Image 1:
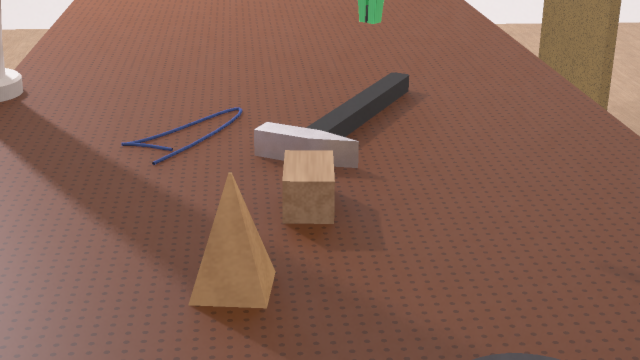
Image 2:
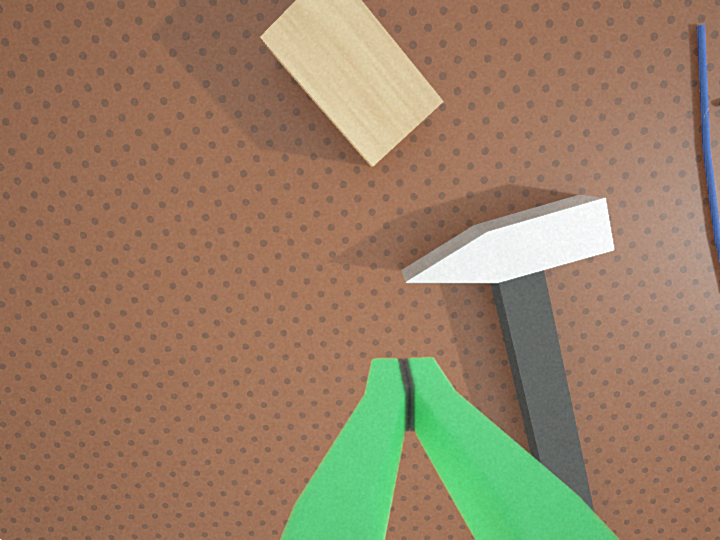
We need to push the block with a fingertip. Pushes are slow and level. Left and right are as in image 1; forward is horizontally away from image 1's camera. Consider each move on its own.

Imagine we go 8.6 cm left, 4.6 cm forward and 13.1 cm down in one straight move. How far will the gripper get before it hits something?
About 13.9 cm

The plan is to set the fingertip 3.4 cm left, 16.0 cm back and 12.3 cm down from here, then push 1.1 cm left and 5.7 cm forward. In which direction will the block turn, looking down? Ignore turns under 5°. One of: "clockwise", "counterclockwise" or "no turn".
no turn

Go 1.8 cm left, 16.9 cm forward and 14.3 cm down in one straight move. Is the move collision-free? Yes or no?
No
